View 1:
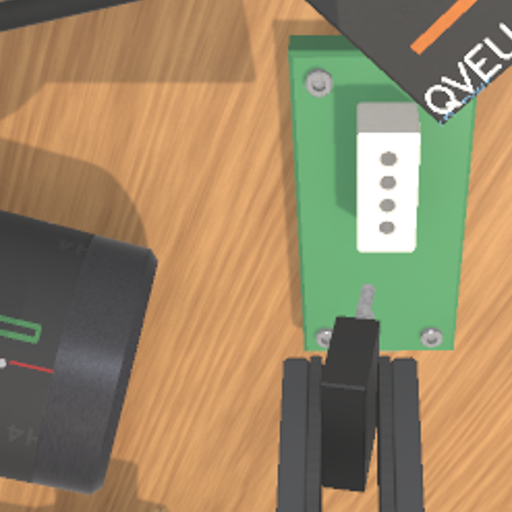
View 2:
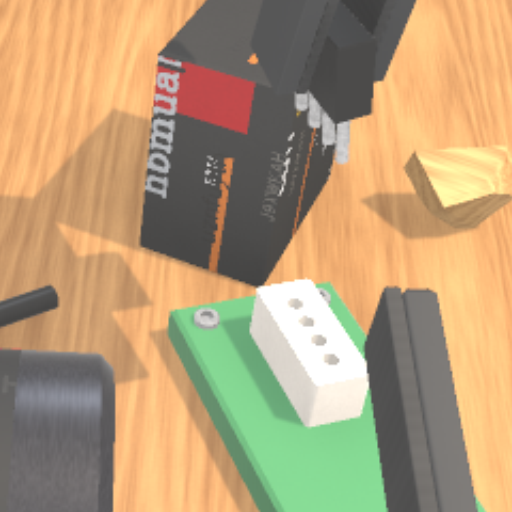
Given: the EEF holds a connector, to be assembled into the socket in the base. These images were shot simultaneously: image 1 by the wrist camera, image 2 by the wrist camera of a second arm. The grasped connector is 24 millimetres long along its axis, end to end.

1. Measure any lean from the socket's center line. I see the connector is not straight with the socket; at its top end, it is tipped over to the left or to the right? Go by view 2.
It is tipped to the left.
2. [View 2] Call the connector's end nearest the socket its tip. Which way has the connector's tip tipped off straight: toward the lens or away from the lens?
Away from the lens, by 5°.
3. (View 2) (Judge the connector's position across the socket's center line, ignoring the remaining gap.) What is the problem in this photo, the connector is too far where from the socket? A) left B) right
A
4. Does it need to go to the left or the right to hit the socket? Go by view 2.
right
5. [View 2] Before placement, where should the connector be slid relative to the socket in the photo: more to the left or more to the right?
It should be slid more to the right.
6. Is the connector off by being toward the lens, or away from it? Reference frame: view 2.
Away from the lens, 1 mm.
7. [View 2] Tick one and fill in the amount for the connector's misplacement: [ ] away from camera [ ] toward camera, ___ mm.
Away from camera, 1 mm
